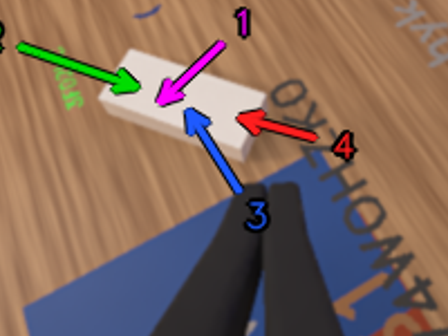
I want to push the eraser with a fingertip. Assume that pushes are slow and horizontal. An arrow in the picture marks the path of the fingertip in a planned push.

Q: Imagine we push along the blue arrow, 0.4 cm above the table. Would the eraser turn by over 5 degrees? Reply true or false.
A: true
